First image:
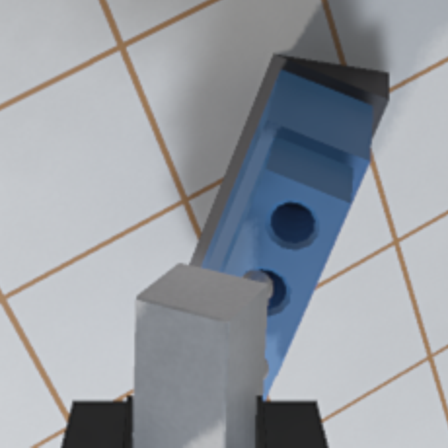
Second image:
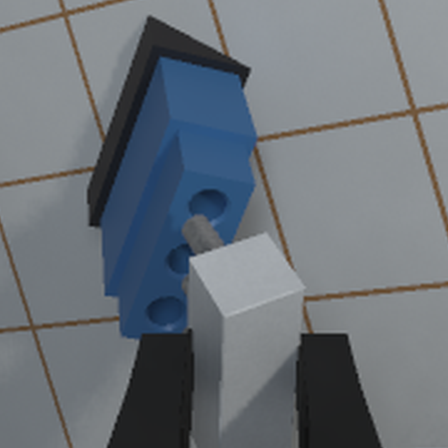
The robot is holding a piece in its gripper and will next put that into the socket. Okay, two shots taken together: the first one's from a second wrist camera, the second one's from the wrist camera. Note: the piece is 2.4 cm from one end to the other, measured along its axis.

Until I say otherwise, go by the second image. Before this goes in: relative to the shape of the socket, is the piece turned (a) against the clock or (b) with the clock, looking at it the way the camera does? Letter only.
a

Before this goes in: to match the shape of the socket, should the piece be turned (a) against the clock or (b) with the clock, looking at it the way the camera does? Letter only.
b

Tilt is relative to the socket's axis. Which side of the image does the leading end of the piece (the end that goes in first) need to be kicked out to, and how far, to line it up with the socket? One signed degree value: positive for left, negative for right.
-17°

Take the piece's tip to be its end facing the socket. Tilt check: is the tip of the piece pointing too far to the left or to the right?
left

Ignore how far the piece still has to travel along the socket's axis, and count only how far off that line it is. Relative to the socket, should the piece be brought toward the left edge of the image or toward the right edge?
It should be brought toward the left edge.

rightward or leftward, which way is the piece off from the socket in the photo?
rightward

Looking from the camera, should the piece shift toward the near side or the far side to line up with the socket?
Far side

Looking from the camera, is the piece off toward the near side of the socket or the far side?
Near side

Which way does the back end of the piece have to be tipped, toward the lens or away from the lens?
Toward the lens

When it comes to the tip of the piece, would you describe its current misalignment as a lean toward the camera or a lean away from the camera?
Toward

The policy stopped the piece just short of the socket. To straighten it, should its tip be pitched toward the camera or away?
Its tip should be pitched away from the camera.
